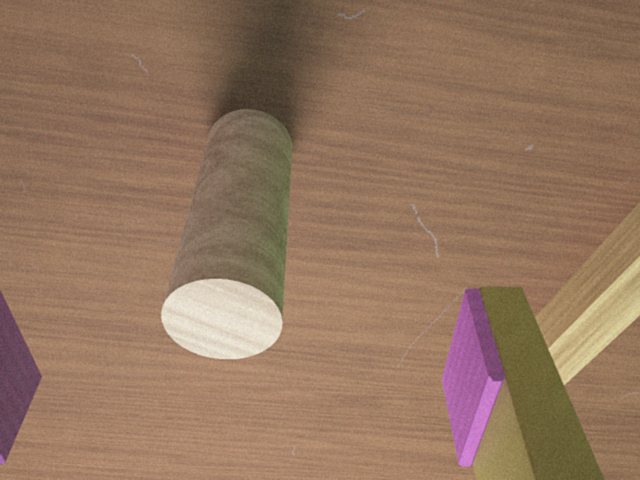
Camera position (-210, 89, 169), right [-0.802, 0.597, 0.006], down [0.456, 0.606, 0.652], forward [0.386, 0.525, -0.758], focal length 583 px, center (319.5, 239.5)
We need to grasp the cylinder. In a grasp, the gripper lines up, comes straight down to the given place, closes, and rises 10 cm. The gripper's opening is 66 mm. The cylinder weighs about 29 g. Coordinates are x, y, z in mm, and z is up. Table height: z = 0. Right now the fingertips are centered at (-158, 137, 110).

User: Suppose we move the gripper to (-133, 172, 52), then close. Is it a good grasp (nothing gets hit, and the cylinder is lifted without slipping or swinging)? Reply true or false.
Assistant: true

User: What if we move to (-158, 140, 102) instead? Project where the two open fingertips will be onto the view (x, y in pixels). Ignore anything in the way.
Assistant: (57, 303) and (451, 307)

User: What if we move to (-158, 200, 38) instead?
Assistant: (291, 256) and (507, 258)

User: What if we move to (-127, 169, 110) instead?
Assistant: (62, 475) and (388, 476)

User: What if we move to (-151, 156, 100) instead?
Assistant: (102, 358) and (453, 361)

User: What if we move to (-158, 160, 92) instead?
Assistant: (156, 320) and (489, 323)

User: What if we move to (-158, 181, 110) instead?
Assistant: (219, 450) and (559, 452)
